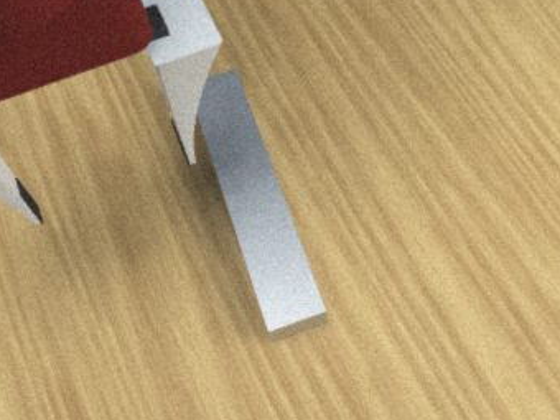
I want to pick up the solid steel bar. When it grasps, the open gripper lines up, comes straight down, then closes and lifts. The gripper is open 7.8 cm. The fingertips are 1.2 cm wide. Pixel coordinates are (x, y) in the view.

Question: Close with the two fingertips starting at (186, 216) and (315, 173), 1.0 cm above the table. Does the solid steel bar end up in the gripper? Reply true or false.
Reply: true
